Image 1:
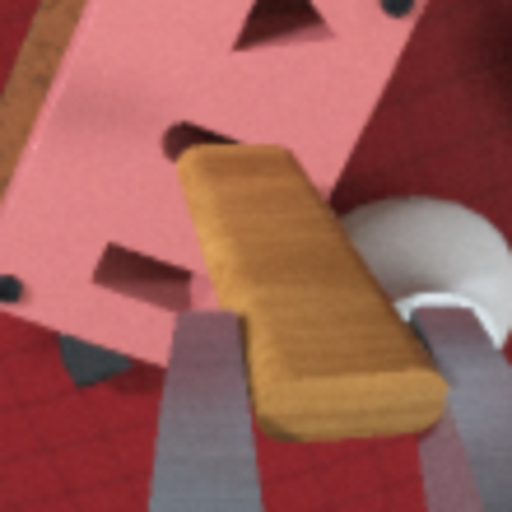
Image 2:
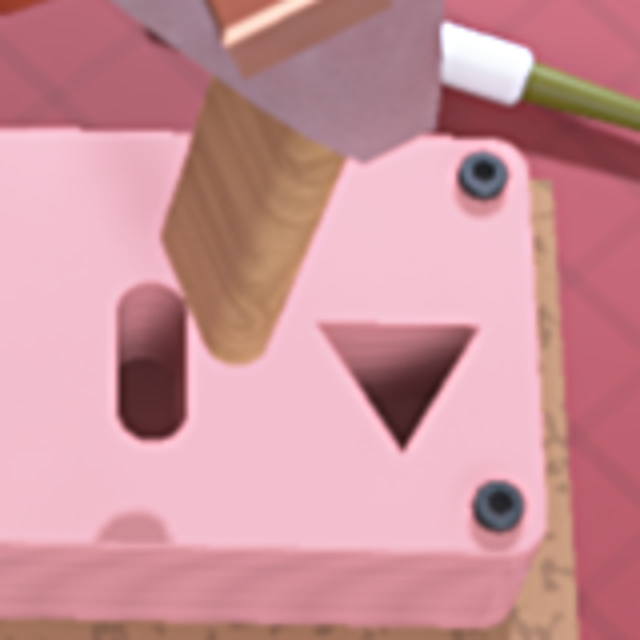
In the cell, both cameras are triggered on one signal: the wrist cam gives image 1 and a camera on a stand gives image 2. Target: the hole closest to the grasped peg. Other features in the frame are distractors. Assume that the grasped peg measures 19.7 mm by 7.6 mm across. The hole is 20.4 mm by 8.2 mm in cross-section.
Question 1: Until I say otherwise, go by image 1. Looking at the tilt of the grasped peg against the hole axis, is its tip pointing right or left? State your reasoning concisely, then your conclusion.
Tip at (237, 167)
50 mm back along its center line: (305, 306)
If it were straight, that would be at (280, 334)
The difference has a component of 30.2 px right
At about 8.51 px/mm, that's 30.2 / 8.51 = 3.5 mm
Its rear end leans asin(3.5 / 50) = 4° that way, so its tip points left
Answer: left
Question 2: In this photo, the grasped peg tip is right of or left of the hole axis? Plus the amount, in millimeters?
right, 3.2 mm
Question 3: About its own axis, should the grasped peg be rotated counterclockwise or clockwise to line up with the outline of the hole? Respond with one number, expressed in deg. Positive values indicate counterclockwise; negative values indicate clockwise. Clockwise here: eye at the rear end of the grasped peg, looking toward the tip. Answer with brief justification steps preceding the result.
Across its tip, its midline runs from (177, 167) to (296, 166)
Matched to the hole, that would run from (182, 146) to (291, 186)
So it's rolled about 21° counterclockwise
Answer: -21
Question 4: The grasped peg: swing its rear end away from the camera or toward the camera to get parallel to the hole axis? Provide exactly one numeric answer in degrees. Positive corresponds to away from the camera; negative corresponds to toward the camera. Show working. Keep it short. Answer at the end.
If it were straight, the grasped peg would be seen about 25° from end-on
It's seen about 22° from end-on
Its rear end leans 25 - 22 = 3° toward the camera, so its tip points away from the camera
Answer: 3
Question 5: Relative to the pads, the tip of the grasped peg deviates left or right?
left
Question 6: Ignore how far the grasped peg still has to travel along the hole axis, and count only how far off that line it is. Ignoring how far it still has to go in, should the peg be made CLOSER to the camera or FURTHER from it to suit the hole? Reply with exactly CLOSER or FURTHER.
FURTHER
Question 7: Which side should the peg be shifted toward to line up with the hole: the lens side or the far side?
the far side
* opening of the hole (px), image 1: (215, 155)
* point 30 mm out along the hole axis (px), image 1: (231, 231)
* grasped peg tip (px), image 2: (214, 286)
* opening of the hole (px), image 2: (151, 361)
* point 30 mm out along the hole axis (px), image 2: (169, 233)
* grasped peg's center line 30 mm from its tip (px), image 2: (264, 152)
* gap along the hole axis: 17.8 mm
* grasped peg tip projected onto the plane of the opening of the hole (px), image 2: (202, 360)
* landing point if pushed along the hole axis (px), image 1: (226, 127)
